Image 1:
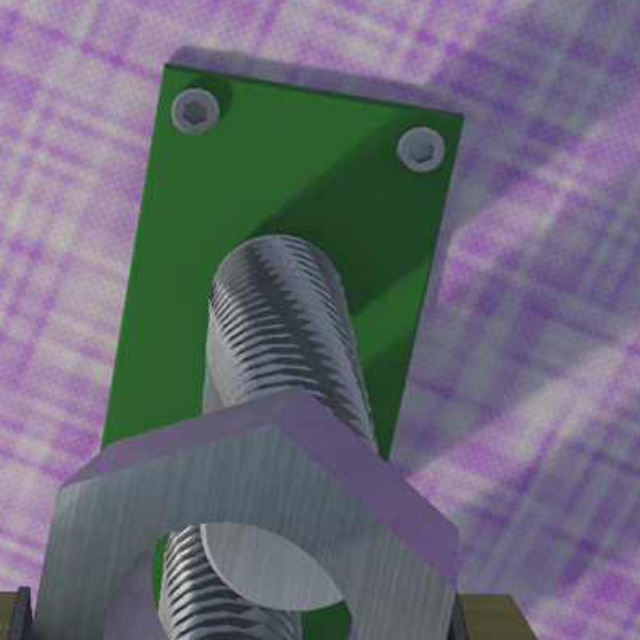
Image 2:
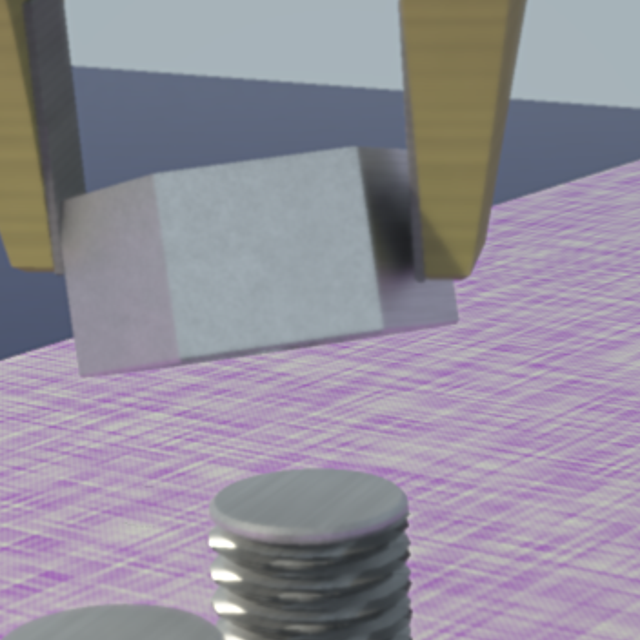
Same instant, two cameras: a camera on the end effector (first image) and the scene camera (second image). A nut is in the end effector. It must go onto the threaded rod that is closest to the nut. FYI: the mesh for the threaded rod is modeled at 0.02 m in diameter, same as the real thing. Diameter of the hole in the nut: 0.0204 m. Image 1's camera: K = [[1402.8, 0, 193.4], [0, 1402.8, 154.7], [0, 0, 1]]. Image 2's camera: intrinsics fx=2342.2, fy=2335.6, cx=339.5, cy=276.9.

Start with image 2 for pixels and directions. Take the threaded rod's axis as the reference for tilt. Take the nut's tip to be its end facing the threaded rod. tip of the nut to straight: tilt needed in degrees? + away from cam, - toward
+15.3°
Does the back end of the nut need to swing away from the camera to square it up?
No
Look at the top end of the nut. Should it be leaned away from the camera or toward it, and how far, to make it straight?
Toward the camera, 15.3 degrees
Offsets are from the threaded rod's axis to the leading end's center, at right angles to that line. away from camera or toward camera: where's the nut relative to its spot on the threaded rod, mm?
away from camera, 3.2 mm
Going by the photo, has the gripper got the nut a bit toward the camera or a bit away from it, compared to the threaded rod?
A bit away from the camera, 3.2 mm.
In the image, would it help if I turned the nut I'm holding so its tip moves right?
No
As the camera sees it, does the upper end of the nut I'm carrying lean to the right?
No
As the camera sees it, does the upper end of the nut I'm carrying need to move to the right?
Yes
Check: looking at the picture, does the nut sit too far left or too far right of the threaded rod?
Too far left
